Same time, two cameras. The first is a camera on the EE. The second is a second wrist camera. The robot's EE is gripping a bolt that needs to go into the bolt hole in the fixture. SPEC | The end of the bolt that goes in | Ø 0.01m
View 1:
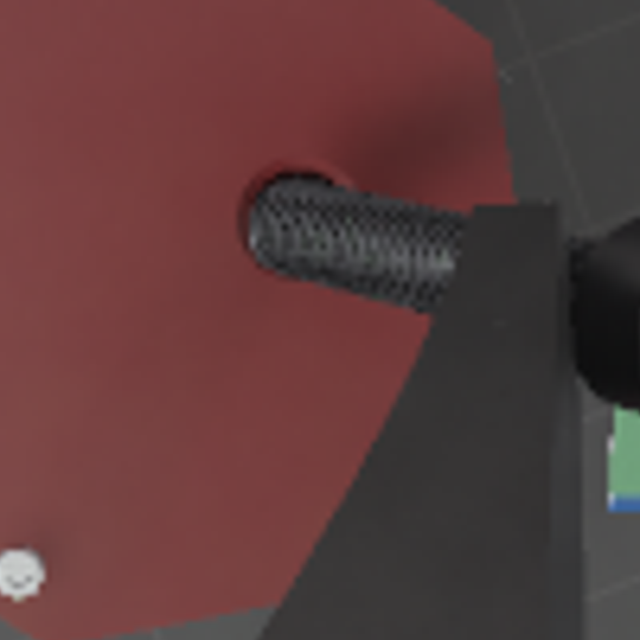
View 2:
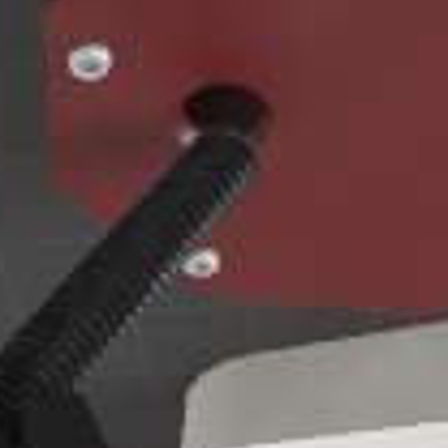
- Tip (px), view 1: [288, 225]
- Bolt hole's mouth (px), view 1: [300, 219]
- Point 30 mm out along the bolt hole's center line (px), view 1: [326, 282]
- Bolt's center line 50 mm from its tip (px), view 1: [608, 304]
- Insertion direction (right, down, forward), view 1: [-0.15, -0.20, 0.97]
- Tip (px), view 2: [229, 154]
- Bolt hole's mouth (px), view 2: [220, 120]
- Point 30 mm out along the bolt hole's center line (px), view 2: [199, 302]
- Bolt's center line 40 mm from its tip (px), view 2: [46, 359]
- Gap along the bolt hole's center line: 5.2 mm
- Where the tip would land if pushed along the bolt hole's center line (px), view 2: [233, 124]
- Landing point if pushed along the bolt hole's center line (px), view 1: [284, 215]
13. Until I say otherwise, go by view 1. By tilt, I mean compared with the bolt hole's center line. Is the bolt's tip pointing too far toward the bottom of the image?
Yes
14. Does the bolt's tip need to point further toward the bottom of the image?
No
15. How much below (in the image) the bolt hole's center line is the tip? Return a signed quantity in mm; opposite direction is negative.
-0.4
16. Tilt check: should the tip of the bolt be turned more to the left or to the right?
right
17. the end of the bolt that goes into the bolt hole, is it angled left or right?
left
